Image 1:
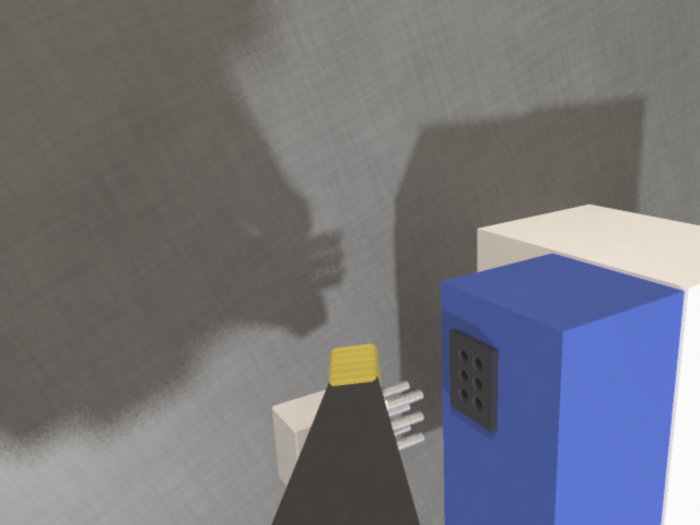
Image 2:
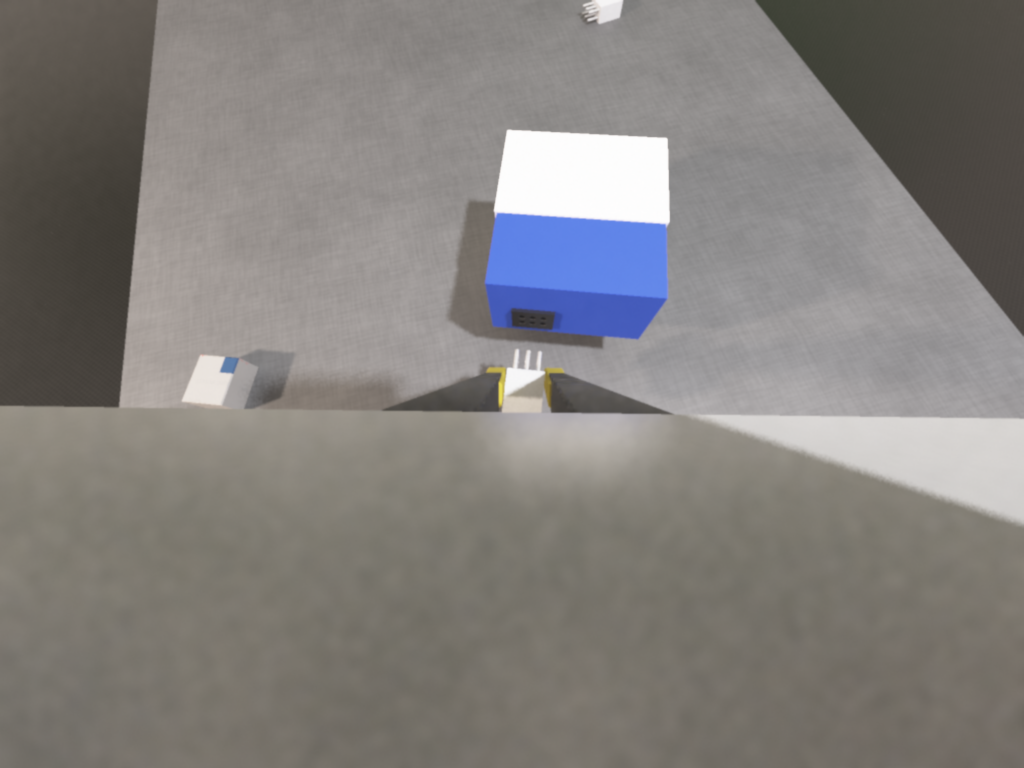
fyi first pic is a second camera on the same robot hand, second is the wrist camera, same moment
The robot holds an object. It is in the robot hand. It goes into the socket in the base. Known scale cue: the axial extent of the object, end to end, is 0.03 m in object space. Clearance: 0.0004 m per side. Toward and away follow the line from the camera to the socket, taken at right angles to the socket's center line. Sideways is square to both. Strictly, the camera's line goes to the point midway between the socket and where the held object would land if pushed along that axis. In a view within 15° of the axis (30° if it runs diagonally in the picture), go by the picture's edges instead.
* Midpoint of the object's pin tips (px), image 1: (414, 410)
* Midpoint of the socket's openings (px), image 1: (470, 380)
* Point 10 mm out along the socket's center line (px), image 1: (435, 392)
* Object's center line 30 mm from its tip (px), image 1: (286, 455)
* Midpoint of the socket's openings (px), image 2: (532, 321)
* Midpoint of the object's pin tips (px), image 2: (528, 353)
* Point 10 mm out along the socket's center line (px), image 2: (530, 339)
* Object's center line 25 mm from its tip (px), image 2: (522, 406)
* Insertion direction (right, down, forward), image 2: [0.12, -0.95, 0.30]
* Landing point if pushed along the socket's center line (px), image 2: (532, 316)
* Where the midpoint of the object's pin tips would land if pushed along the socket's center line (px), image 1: (481, 386)
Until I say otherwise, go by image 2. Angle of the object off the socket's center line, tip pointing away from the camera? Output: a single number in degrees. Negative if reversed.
0
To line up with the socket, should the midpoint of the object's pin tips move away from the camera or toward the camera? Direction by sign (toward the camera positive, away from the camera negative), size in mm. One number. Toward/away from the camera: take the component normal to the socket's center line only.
-4.0
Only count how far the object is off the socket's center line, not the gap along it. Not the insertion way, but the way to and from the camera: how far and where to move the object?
4.0 mm farther from the camera
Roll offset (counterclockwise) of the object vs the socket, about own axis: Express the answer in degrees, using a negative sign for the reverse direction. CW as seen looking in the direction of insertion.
0
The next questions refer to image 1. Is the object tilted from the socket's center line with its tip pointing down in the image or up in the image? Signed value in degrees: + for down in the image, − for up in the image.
0
